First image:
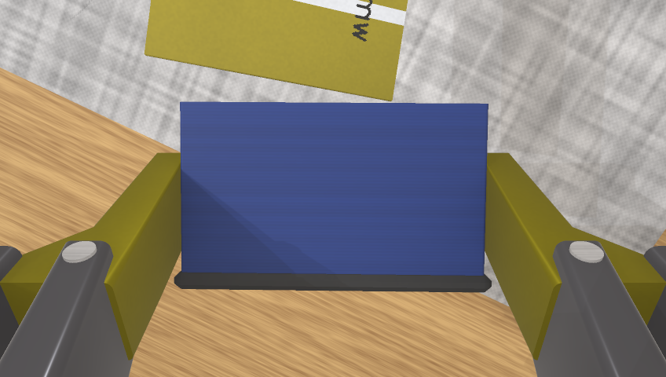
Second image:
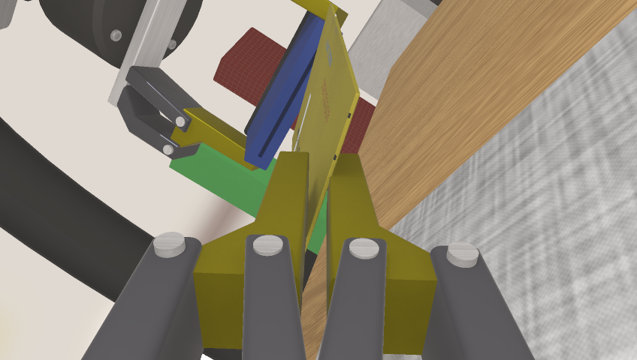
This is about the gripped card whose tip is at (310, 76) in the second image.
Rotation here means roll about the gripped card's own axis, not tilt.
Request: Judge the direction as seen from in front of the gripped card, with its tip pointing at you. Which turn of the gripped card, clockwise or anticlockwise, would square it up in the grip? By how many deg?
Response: Clockwise, 14°
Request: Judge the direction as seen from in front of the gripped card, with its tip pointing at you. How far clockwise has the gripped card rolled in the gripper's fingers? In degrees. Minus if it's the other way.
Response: -14
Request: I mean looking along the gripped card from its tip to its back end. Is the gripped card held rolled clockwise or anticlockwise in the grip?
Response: Anticlockwise
